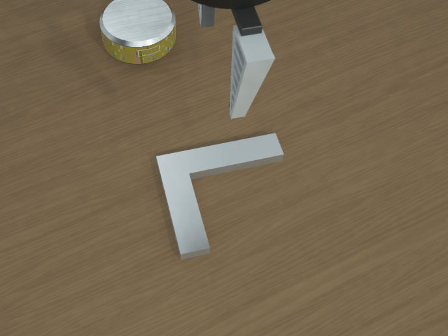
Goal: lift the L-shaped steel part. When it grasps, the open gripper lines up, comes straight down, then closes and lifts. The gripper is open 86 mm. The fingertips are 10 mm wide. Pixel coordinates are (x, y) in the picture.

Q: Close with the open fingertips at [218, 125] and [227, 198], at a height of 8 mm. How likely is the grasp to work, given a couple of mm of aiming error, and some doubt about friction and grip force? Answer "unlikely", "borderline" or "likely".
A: borderline
